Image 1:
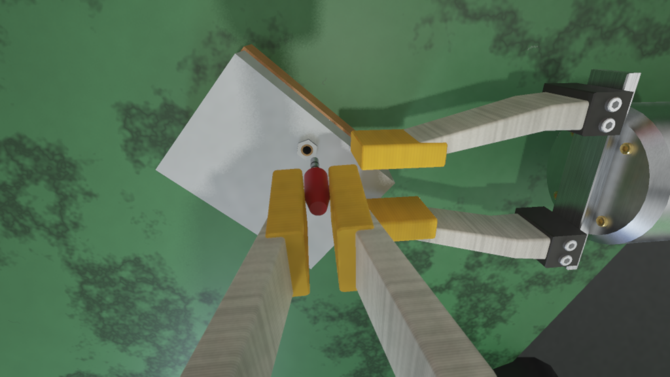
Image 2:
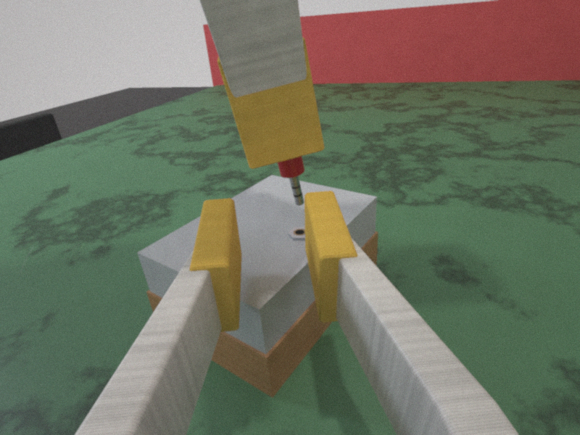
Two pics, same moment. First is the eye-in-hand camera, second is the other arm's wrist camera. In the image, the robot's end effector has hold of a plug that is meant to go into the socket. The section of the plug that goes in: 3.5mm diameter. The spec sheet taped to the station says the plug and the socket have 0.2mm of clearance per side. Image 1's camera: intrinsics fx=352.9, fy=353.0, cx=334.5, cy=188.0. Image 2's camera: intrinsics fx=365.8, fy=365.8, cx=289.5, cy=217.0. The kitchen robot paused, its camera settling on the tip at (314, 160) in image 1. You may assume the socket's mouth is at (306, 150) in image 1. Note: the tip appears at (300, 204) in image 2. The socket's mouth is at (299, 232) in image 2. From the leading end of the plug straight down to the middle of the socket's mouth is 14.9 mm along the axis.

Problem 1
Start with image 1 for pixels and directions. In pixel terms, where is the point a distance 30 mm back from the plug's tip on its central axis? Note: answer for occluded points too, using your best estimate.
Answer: (317, 201)

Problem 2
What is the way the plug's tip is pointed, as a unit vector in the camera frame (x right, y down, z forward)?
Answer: [-0.09, -0.55, 0.83]

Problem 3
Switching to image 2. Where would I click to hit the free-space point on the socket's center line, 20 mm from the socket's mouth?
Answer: (296, 188)

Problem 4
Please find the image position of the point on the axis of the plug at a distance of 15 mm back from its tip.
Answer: (292, 169)

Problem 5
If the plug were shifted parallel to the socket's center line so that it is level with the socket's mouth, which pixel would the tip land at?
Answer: (302, 236)

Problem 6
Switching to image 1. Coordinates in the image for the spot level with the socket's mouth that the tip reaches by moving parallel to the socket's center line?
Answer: (314, 148)

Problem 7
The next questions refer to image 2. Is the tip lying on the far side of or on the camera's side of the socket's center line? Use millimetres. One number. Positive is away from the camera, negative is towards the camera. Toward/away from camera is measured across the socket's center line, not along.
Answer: -3.5

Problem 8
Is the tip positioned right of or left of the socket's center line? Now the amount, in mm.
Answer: Right, 0.9 mm

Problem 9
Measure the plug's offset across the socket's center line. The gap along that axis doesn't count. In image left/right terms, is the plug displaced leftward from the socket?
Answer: No

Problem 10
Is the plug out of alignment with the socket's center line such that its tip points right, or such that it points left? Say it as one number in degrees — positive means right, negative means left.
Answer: 8

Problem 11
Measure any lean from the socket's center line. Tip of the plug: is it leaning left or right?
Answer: Right.

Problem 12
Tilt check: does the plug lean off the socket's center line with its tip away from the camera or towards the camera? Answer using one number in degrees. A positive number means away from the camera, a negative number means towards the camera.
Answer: 3

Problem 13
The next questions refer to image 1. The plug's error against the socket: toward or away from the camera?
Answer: Toward

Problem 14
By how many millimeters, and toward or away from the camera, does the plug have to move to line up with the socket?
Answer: 0.9 mm away from the camera.

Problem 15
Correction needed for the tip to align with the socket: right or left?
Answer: Left

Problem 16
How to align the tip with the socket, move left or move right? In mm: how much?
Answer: Left, 3.5 mm
